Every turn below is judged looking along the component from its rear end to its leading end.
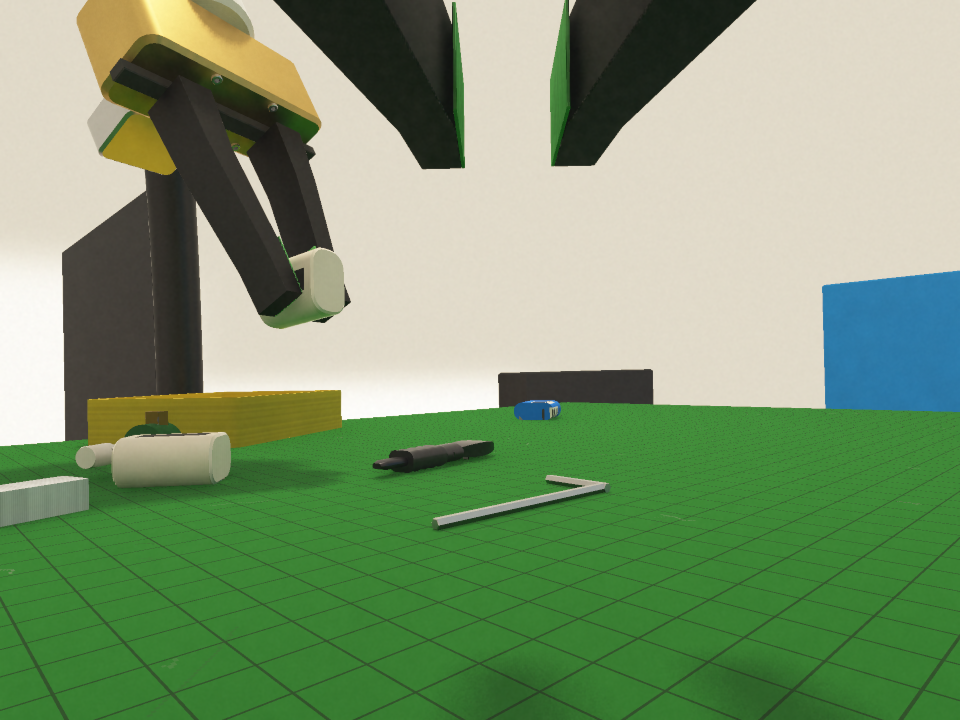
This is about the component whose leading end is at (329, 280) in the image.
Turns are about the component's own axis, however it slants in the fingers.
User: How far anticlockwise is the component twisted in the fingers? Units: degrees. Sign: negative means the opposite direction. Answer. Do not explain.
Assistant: 5
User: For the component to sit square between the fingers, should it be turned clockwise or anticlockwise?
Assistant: clockwise
